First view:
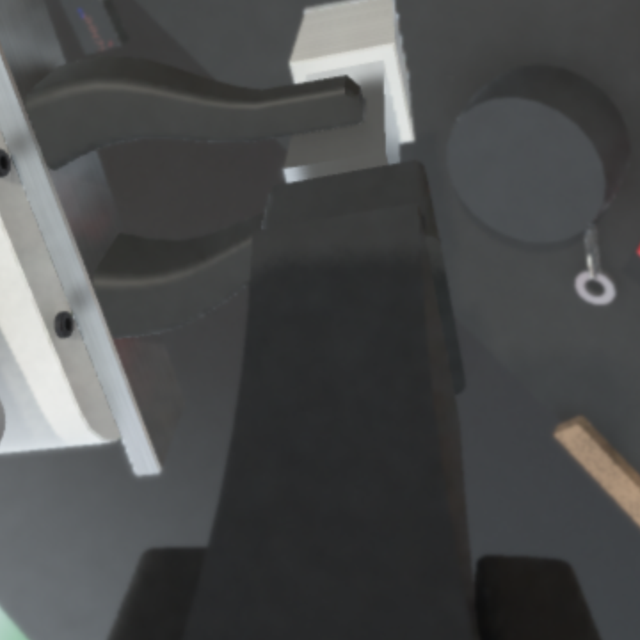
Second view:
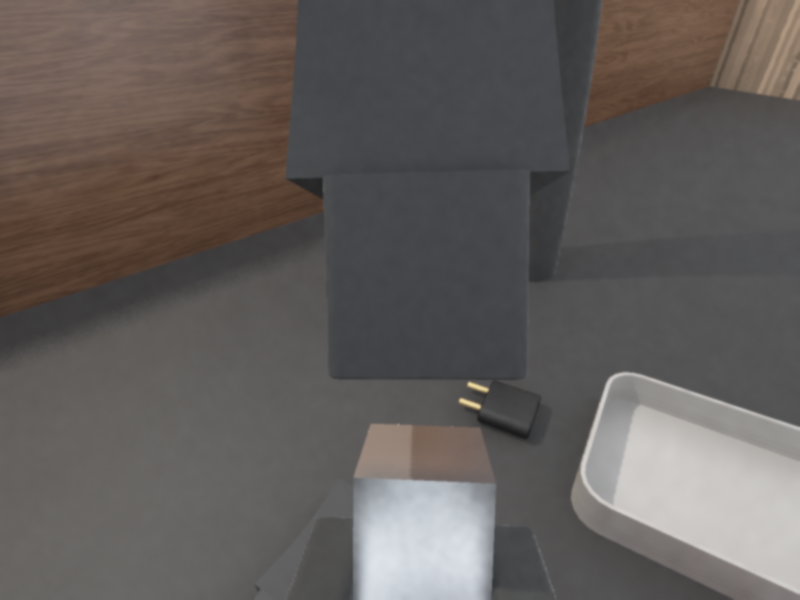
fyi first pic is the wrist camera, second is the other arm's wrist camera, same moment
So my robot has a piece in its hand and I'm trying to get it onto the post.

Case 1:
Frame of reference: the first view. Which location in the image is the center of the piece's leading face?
(359, 241)
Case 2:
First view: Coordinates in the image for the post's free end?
(344, 205)
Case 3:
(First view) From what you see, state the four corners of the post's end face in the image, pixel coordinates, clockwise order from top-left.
(283, 169), (385, 151), (404, 241), (306, 257)
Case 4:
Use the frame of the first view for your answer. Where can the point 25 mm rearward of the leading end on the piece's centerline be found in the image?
(360, 338)
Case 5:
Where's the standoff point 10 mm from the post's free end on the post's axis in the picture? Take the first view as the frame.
(342, 236)
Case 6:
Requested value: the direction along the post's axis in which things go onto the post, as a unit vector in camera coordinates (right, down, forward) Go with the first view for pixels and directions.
[0.06, -0.38, 0.92]
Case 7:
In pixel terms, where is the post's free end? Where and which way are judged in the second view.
(424, 449)
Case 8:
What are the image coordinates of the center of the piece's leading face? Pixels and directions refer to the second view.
(427, 358)
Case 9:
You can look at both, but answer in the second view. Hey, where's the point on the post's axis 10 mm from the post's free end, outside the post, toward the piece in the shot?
(426, 378)
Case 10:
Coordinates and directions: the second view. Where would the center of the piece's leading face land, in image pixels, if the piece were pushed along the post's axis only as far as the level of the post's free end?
(425, 441)
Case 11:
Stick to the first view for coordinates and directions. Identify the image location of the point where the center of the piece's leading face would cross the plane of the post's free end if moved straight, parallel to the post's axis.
(361, 203)
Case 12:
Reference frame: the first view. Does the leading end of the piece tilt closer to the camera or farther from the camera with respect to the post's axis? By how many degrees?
2 degrees farther
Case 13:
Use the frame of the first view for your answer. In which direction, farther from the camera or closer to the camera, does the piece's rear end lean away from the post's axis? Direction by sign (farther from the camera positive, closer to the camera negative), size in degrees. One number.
-2
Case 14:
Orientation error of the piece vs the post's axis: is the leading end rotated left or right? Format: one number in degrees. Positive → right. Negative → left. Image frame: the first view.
-1
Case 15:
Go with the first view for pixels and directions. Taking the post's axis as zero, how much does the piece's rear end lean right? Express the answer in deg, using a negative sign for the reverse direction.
1
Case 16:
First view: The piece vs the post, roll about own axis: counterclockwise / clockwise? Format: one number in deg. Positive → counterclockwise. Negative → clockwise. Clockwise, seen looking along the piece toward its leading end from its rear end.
0
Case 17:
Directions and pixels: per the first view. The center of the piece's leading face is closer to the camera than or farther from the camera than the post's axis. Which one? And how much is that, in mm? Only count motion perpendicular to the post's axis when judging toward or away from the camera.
0.5 mm closer
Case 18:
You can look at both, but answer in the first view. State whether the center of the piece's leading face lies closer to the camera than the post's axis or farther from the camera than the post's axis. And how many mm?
0.5 mm closer
